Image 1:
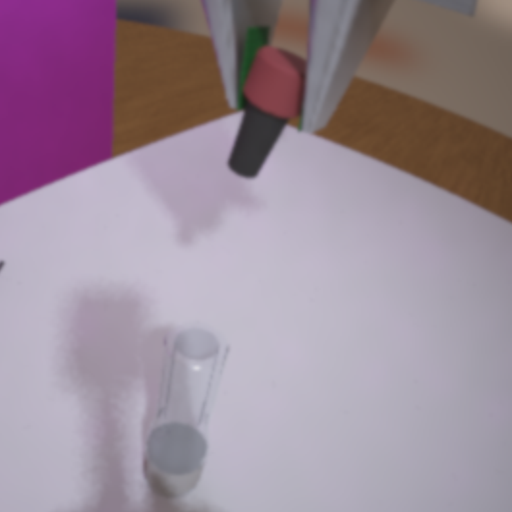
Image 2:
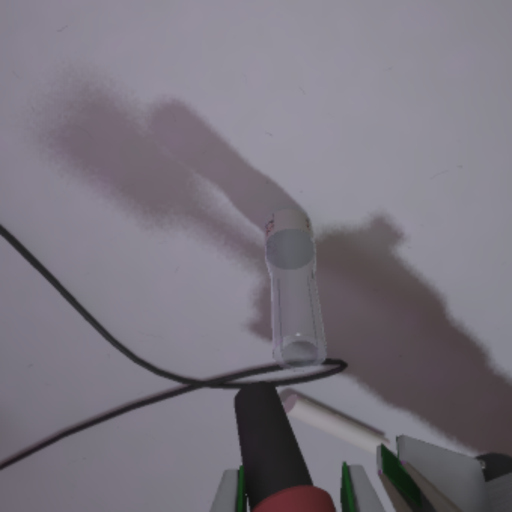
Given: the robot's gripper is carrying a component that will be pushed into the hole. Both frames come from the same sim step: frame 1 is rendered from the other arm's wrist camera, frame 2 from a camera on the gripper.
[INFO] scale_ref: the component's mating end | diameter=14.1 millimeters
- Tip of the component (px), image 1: (242, 168)
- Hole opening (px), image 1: (196, 343)
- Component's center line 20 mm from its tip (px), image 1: (264, 119)
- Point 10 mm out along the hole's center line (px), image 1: (201, 321)
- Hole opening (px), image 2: (300, 354)
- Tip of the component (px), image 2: (255, 396)
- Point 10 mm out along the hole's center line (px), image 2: (302, 377)
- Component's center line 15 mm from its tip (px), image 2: (271, 456)
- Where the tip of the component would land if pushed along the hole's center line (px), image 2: (256, 278)
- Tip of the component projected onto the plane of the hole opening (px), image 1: (224, 271)
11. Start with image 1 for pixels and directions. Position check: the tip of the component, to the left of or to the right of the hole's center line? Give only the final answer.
Right
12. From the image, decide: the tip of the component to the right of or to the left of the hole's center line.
Right
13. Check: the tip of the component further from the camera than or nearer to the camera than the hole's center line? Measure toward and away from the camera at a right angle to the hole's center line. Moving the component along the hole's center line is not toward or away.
Further
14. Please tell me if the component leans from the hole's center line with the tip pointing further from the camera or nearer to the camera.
Further
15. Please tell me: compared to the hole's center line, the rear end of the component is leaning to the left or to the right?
Right
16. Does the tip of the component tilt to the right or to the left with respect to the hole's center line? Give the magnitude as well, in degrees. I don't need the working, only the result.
12° left
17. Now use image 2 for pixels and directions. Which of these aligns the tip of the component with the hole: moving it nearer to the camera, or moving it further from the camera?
Further
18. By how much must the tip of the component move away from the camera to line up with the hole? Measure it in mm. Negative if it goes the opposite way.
38.7
